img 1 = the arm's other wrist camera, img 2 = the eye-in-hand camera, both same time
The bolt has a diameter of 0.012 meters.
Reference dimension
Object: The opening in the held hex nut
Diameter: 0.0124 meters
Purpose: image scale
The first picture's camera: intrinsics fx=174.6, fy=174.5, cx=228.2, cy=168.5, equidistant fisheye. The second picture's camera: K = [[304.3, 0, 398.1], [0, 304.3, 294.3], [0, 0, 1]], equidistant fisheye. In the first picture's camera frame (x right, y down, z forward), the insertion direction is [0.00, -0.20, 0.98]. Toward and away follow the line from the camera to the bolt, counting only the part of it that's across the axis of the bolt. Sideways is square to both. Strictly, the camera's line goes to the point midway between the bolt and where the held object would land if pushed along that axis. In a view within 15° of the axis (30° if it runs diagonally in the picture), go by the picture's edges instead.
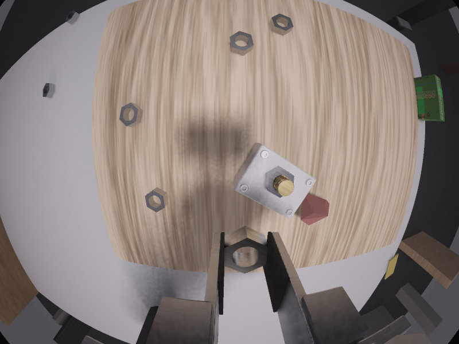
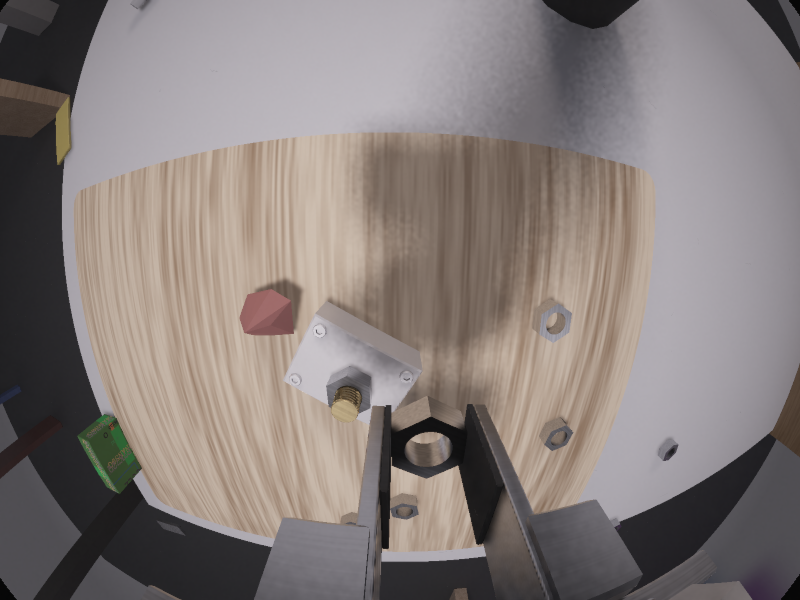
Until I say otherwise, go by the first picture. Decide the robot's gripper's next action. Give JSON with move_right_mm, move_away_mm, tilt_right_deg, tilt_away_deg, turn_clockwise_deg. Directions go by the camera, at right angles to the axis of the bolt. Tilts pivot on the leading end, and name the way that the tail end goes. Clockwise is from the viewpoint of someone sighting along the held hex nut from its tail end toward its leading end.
{"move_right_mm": 35.0, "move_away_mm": -2.3, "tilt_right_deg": 0, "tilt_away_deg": -1, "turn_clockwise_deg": 0}

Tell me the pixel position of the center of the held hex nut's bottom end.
(244, 244)

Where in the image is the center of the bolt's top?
(286, 188)

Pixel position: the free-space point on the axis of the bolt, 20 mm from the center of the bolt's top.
(297, 199)

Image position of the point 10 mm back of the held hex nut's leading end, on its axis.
(245, 257)

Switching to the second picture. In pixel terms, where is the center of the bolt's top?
(344, 412)

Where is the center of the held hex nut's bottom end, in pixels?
(425, 427)

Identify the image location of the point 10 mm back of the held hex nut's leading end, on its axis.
(428, 449)

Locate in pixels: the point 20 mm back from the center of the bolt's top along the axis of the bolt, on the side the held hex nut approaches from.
(336, 443)

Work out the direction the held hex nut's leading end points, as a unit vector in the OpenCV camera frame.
[0.00, -0.21, 0.98]

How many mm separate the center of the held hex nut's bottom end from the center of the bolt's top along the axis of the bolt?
33.1 mm

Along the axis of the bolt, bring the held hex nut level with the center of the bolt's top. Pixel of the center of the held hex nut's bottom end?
(418, 374)

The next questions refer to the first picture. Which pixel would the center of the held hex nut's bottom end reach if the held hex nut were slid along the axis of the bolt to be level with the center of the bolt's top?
(240, 214)
